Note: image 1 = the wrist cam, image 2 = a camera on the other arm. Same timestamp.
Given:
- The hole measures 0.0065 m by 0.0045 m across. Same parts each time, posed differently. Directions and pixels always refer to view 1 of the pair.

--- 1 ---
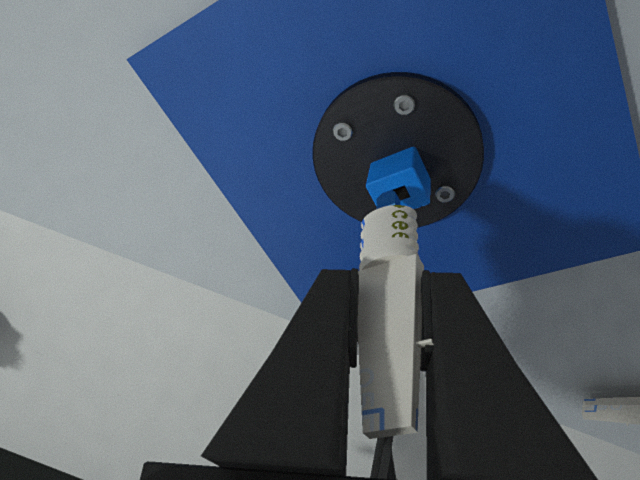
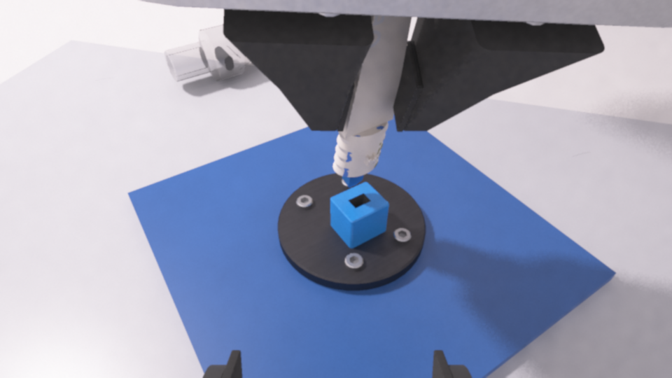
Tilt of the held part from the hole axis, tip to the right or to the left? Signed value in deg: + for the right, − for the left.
-6

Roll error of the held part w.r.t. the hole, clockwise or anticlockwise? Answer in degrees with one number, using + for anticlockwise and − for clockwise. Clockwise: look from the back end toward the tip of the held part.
0

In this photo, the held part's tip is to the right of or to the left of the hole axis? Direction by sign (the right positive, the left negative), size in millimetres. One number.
-2.7

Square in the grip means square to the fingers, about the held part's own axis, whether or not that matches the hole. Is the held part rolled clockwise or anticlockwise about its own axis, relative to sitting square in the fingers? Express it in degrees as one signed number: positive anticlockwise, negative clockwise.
27

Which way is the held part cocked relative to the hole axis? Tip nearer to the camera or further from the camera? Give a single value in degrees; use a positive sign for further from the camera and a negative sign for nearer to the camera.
-9

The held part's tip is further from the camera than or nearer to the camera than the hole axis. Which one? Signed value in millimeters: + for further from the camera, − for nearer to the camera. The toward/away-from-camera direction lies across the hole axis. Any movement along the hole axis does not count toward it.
-3.0
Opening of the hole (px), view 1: (397, 194)

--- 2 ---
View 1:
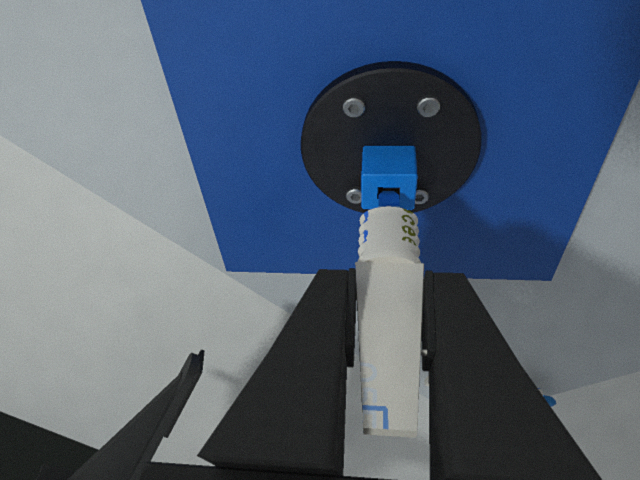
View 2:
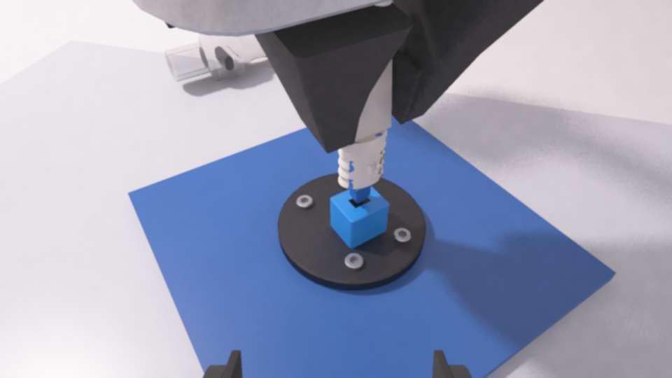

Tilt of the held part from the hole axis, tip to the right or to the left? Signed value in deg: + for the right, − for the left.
0

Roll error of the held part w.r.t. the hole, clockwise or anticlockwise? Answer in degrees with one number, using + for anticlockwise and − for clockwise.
0

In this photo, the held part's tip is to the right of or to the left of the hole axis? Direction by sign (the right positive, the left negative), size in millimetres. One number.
0.0

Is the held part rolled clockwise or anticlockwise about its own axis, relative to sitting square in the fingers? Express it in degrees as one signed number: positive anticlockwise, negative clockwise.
0

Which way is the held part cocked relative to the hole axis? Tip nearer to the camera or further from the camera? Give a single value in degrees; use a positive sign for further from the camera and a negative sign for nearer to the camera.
0

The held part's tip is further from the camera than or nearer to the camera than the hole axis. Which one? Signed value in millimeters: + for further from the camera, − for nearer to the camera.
0.0
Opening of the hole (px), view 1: (388, 193)

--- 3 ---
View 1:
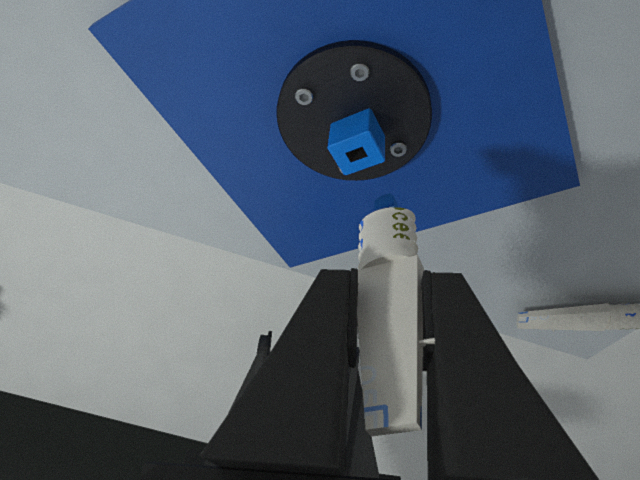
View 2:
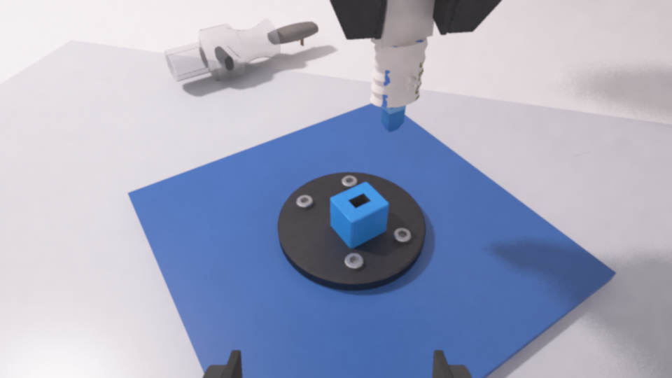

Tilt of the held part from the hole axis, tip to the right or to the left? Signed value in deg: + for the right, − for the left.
-1

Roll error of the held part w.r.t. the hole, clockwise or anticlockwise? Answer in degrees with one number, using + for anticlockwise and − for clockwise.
-2

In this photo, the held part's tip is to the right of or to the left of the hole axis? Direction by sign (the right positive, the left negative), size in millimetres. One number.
9.6

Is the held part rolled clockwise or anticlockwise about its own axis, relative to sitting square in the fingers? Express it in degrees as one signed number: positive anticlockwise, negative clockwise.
22

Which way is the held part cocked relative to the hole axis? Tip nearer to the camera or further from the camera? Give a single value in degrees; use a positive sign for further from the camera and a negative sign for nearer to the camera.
2

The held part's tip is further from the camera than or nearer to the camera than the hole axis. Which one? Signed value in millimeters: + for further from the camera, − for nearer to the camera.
-4.2
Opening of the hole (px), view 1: (356, 154)

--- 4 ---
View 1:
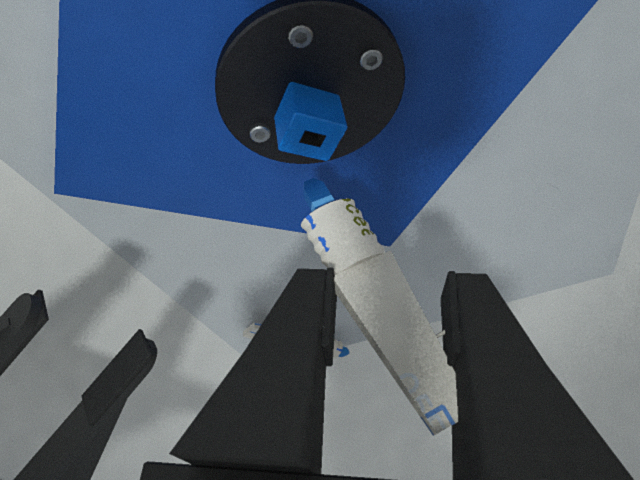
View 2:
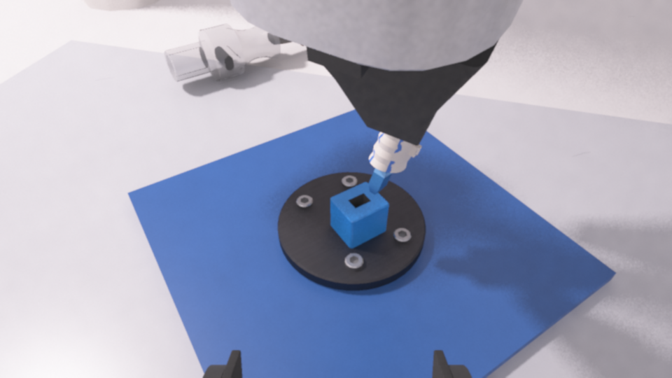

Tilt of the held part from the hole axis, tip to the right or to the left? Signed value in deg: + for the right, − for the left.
-18

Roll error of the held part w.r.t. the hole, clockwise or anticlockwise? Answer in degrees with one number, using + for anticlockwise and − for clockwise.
22

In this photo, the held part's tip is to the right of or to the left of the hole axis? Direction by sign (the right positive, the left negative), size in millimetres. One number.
-3.2

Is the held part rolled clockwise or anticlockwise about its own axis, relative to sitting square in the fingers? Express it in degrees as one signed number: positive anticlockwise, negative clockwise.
-11

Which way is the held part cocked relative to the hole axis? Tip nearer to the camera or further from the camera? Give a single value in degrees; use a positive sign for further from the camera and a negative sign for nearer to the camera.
-12

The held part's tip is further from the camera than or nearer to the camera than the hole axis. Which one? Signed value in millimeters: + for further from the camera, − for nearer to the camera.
6.1
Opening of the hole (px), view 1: (312, 139)
